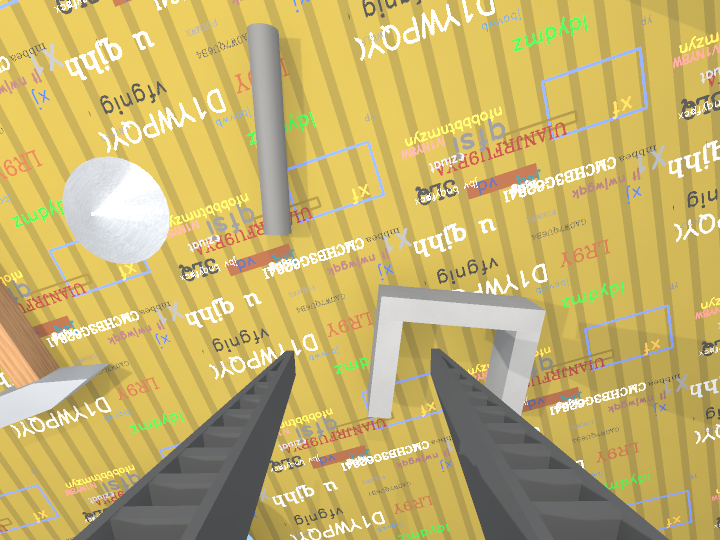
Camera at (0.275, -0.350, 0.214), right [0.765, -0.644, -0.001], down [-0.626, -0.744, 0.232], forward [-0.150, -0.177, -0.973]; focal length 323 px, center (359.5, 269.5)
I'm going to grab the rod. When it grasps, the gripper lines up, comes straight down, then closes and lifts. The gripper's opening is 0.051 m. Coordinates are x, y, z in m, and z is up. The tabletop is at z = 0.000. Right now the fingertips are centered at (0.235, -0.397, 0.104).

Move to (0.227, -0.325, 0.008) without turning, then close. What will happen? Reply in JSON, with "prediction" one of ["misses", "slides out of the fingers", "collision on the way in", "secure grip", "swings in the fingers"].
{"prediction": "secure grip"}

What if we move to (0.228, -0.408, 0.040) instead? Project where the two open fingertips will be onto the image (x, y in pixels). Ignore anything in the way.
(320, 327) and (408, 326)

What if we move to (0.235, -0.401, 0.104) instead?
(301, 369) and (436, 367)

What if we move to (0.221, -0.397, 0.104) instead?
(266, 385) and (399, 383)

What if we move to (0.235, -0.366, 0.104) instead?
(234, 301) and (376, 299)

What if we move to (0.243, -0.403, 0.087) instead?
(324, 339) and (443, 338)

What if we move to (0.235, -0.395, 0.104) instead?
(289, 357) and (426, 355)

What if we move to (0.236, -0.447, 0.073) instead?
(376, 398) and (478, 397)

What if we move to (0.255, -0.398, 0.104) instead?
(334, 334) and (473, 332)
